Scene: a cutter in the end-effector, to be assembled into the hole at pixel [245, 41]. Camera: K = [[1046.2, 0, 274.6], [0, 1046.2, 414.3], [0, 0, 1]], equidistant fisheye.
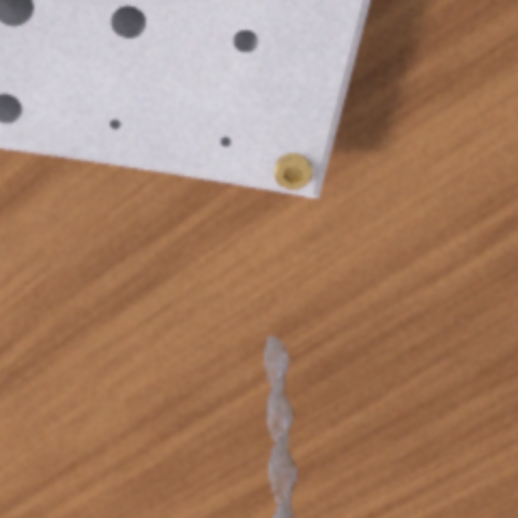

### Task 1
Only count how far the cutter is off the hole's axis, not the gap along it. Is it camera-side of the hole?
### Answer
No.

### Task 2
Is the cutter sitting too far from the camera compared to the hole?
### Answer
Yes

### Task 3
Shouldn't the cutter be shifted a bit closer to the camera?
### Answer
Yes

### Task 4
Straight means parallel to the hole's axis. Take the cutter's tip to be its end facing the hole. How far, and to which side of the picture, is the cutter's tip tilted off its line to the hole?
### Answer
4° to the left

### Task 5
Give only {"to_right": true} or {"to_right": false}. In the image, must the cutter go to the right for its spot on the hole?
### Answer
{"to_right": false}

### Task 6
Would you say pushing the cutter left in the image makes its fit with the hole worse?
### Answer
No

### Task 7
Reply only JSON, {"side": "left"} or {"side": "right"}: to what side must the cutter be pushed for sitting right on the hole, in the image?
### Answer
{"side": "left"}

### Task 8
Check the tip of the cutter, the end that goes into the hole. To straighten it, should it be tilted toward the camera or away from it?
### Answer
Away from it

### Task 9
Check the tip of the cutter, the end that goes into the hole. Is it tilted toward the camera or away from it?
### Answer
Toward the camera

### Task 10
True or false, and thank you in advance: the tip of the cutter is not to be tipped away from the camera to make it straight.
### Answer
False
